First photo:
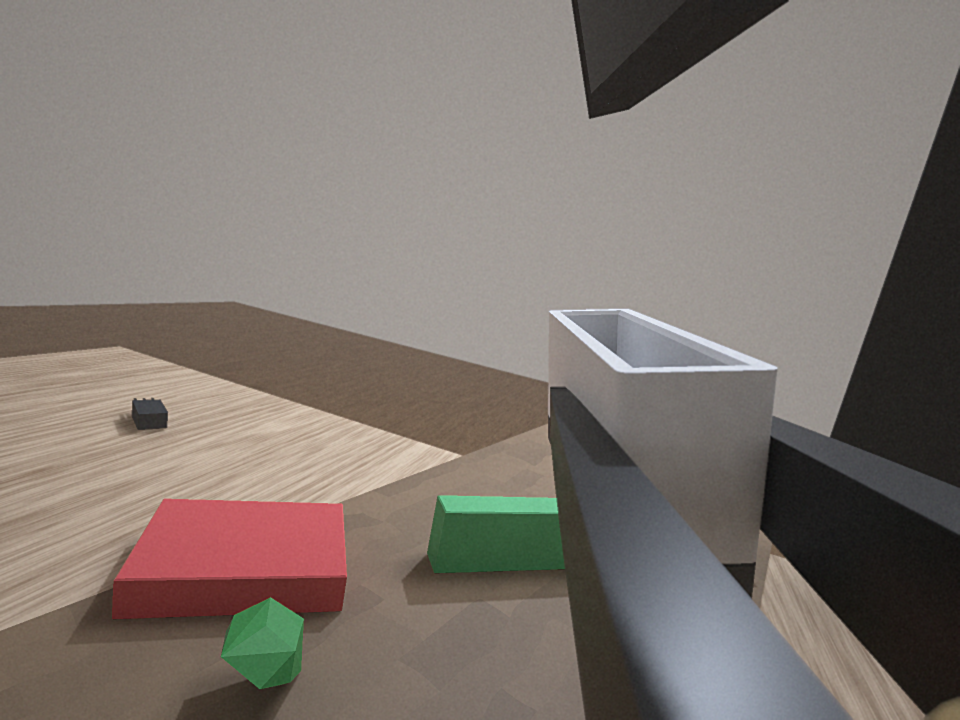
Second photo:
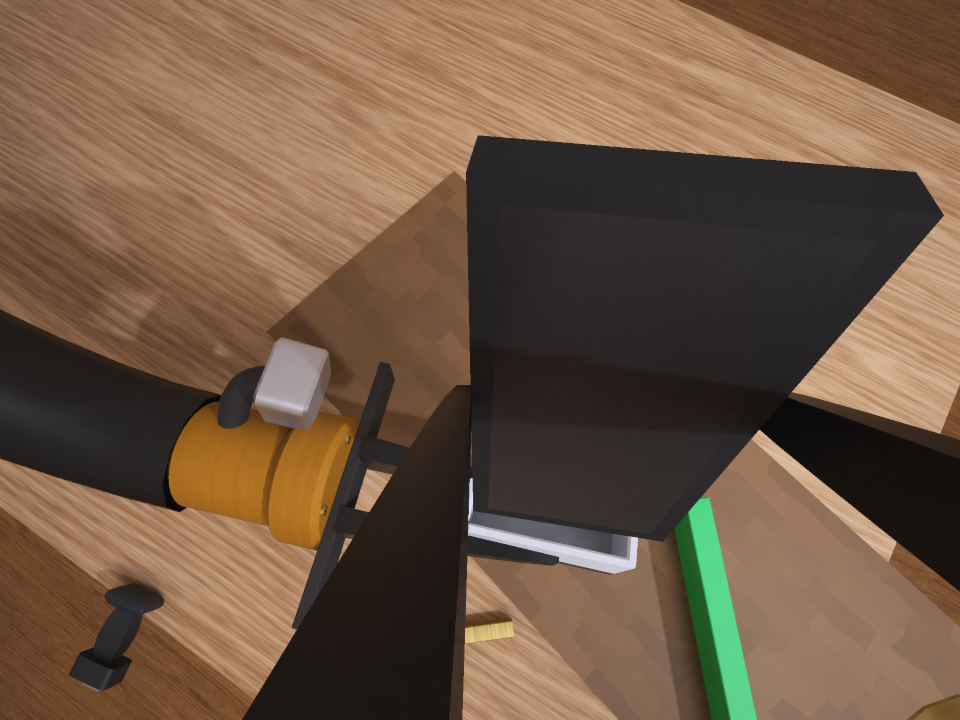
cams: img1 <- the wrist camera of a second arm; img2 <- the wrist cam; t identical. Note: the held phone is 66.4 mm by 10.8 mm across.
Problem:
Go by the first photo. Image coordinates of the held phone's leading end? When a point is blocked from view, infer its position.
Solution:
[657, 79]

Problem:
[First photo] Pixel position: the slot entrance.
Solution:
[625, 329]

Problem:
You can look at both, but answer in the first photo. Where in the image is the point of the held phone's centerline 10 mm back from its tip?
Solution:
[651, 23]

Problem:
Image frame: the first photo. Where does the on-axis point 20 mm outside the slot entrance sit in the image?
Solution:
[628, 237]

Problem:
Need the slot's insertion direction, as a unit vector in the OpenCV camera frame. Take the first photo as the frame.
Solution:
[0.02, 0.97, 0.22]

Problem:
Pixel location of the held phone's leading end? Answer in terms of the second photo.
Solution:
[566, 511]

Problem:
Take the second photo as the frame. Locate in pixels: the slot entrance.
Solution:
[549, 521]

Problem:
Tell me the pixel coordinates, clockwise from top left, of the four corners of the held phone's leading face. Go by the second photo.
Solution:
[478, 483], [661, 512], [662, 541], [473, 511]

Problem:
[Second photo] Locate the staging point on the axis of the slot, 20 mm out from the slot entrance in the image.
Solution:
[555, 514]

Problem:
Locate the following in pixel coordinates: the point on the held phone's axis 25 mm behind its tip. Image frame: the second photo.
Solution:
[577, 481]

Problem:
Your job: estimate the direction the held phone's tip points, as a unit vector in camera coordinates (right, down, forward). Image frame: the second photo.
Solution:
[0.00, 0.61, 0.79]

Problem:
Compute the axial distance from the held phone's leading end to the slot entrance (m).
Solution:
0.0507

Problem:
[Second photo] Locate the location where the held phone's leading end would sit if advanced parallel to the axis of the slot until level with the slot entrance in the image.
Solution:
[547, 531]

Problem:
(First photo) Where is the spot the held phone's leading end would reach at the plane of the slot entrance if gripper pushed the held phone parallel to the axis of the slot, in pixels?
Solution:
[644, 329]

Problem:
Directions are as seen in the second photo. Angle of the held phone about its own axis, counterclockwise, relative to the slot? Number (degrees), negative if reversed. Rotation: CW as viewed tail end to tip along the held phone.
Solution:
2.5

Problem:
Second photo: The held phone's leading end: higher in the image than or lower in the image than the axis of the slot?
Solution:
lower

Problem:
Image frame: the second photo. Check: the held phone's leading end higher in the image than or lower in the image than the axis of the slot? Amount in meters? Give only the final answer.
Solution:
0.0042 m lower

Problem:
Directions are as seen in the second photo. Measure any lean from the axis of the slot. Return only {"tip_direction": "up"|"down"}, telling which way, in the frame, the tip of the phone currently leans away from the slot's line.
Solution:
{"tip_direction": "down"}

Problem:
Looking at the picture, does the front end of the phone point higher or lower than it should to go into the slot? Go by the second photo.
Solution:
lower

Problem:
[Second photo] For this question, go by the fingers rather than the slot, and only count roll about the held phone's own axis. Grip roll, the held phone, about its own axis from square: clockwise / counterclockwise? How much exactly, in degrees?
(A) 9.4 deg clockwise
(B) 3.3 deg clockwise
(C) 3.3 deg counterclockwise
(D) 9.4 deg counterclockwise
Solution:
A

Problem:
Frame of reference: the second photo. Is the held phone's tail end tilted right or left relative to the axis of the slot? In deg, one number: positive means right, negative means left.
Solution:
-0.6

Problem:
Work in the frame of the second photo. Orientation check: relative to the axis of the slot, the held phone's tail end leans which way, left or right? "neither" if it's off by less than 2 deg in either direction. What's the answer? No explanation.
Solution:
neither
